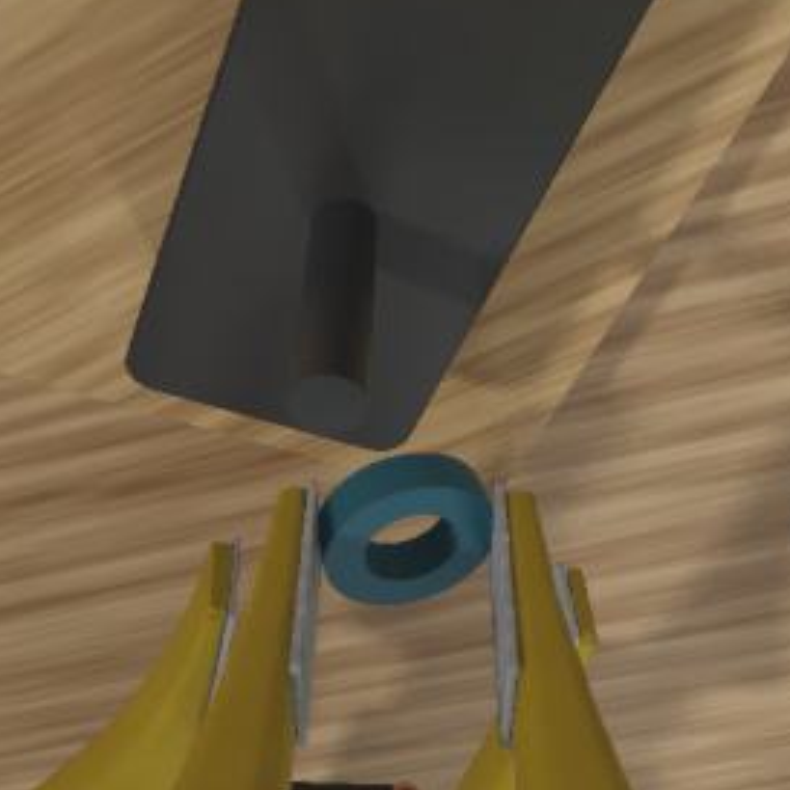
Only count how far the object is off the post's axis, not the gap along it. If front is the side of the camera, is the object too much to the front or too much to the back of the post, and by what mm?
Too much to the back, 2.6 mm.

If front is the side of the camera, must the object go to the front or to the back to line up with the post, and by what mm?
To the front, 2.6 mm.

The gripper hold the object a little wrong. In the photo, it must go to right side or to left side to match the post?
Left side

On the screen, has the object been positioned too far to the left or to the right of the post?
It has been positioned too far to the right.

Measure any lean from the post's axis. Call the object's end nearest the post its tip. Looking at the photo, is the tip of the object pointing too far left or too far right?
It's pointing too far left.

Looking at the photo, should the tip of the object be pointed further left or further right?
It should be pointed further right.

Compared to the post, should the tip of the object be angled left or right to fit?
Right.
